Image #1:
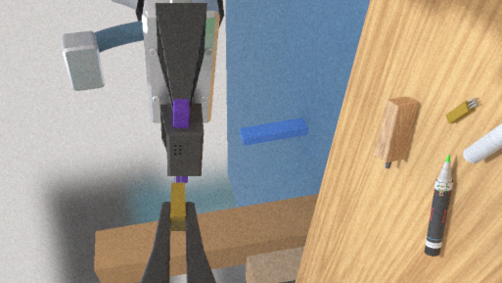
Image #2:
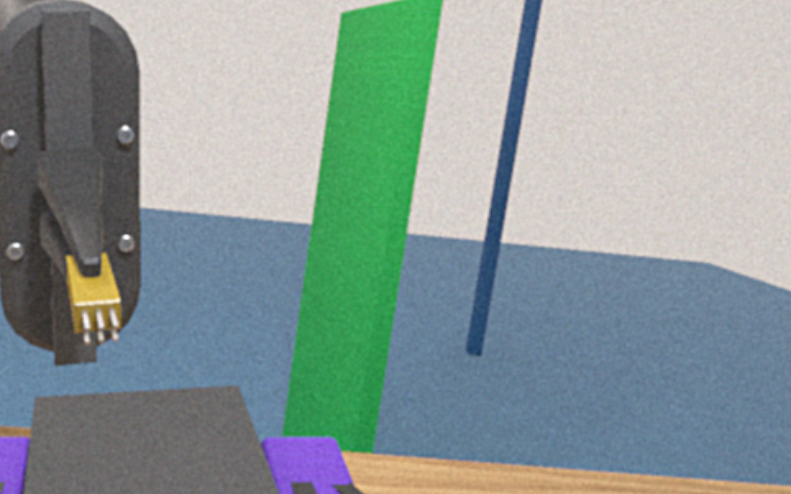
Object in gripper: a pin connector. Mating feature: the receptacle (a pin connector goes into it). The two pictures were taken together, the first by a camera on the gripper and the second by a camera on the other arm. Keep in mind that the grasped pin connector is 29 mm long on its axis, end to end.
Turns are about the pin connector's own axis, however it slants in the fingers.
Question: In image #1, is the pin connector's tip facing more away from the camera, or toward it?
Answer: away
